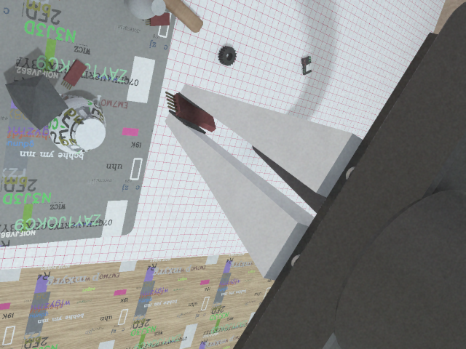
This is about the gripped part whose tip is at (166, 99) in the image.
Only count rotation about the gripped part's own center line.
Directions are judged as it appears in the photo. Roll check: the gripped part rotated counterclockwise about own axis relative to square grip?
no

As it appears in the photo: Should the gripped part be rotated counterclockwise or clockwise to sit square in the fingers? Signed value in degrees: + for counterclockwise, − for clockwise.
29

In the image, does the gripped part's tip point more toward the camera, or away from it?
toward
